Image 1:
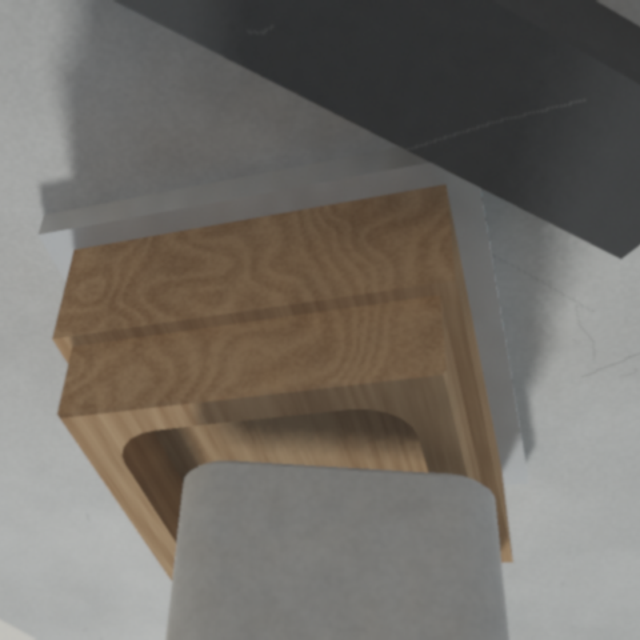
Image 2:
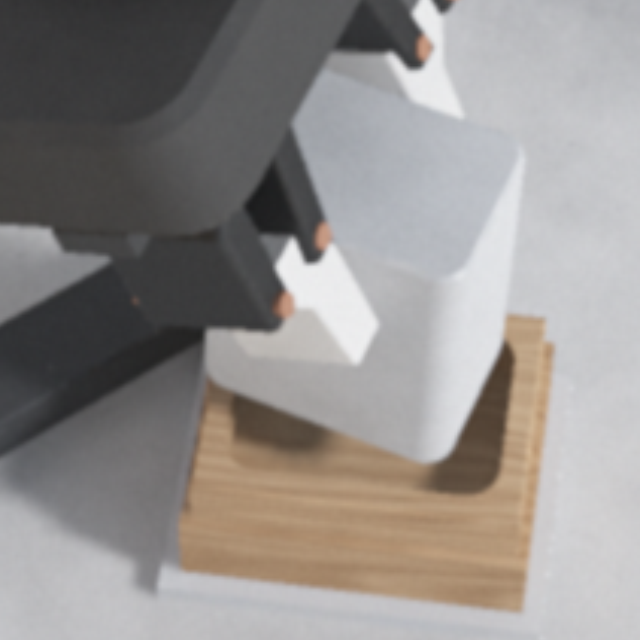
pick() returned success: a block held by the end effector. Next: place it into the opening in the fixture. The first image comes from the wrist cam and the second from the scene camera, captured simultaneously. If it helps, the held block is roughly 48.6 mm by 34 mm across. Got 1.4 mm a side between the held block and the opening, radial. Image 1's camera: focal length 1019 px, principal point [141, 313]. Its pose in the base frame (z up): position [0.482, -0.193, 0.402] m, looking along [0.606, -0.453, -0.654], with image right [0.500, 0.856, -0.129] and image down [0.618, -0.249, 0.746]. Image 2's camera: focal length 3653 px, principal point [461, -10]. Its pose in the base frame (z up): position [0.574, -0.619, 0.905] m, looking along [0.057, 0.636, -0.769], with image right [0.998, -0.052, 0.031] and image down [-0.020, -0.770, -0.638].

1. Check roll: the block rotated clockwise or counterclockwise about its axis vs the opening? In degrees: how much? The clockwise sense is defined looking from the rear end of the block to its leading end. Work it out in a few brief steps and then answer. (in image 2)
Across its leading end, its midline runs from [239, 310] to [471, 399]
Matched to the opening, that would run from [229, 337] to [479, 371]
So it's rolled about 15° clockwise
Answer: Clockwise, 15°
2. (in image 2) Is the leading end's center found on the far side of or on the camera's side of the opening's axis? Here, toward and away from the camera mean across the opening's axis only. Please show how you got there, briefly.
Image 2: leading end at [354, 354], opening at [371, 399]
Image 1: leading end at [327, 564], opening at [301, 530]
Let g be the gap along the axis, d the offset away from image 2's camera, and s the offset to the right in image 2
s ≈ -3.3 mm
In image 2 it looks 8.2 mm out along the axis: 0.55 g + 0.84 d = 8.2
In image 1 it looks 4.0 mm out along the axis: 0.87 g - 0.18 d + 0.46 s = 4.0
Solving: g = 7.4 mm, d = 4.9 mm
Answer: Far side
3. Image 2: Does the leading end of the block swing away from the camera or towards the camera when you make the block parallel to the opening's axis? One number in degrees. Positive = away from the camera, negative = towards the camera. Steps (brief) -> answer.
Leading end at [354, 354]
50 mm back along its center line: [365, 196]
If it were straight, that would be at [357, 193]
The difference has a component of 3.3 px towards the camera
At about 4.62 px/mm, that's 3.3 / 4.62 = 0.7 mm
Its rear end leans asin(0.7 / 50) = 1° that way, so its leading end points away from the camera
Answer: -1
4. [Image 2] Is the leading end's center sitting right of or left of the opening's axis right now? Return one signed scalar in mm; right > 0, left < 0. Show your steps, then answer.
Leading end at [354, 354], opening at [371, 399]
Gap along the axis ≈ 7.4 mm
Pushed straight in, it lands at [354, 376]
Its miss has a component of 17.8 px left
Scale that way ≈ 5.35 px/mm
Offset = 17.8 / 5.35 = 3.3 mm
Answer: -3.3
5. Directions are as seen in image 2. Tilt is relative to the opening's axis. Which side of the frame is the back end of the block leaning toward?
Right
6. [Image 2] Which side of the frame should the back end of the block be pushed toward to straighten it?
Left
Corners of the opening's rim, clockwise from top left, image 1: [106, 435], [408, 403], [468, 611], [226, 620]
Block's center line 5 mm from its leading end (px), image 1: [327, 602]
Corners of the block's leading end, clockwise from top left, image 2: [274, 245], [503, 332], [437, 467], [203, 377]
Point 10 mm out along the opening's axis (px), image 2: [372, 369]
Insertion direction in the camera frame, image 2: [-0.03, 0.64, 0.77]
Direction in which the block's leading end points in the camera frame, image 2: [-0.06, 0.63, 0.78]
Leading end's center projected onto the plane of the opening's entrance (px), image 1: [328, 513]
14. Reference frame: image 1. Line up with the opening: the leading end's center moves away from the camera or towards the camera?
Away
